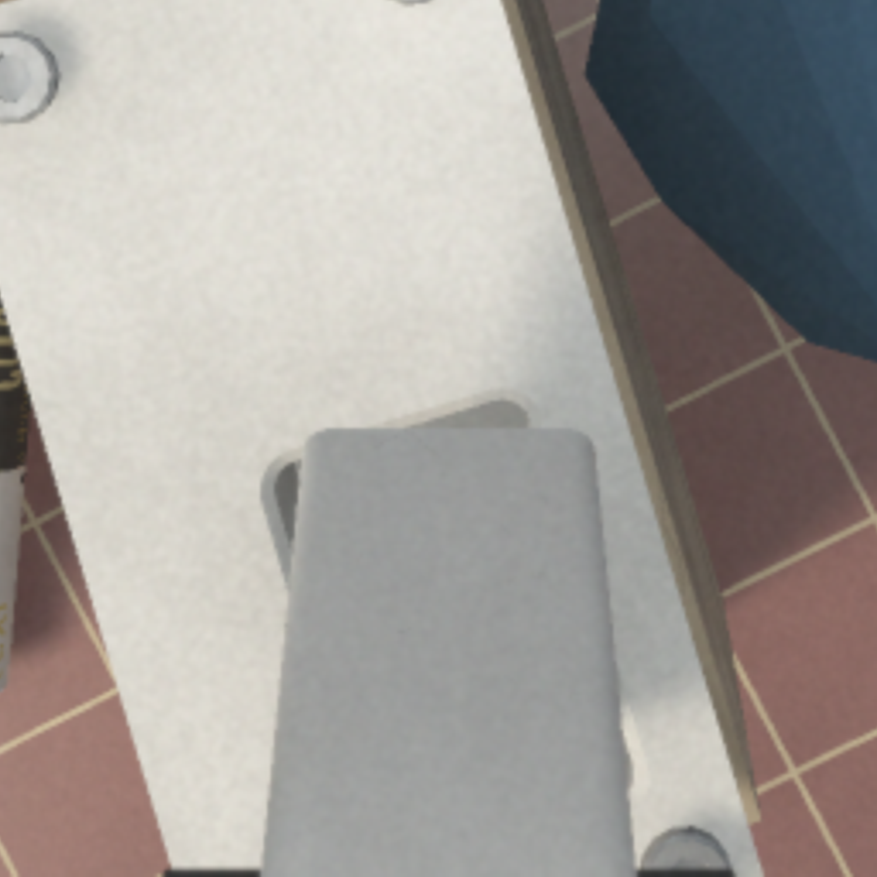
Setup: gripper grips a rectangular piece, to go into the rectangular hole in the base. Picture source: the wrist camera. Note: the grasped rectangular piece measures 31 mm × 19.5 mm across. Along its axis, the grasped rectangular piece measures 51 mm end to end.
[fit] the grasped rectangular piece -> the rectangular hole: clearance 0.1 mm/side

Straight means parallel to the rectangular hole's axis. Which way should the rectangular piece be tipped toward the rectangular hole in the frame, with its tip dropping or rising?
dropping
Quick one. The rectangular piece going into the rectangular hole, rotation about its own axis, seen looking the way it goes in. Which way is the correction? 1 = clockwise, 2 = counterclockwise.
2
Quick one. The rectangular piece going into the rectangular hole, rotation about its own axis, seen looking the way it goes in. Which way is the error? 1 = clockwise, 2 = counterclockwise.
1
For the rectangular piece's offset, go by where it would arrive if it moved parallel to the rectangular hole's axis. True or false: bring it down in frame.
True
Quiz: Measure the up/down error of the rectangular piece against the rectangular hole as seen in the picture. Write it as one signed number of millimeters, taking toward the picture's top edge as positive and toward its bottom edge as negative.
+4.8 mm
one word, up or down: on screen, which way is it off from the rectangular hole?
up
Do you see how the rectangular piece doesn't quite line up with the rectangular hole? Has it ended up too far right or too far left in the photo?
It's ended up too far left.
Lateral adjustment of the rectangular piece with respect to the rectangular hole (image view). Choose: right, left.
Right
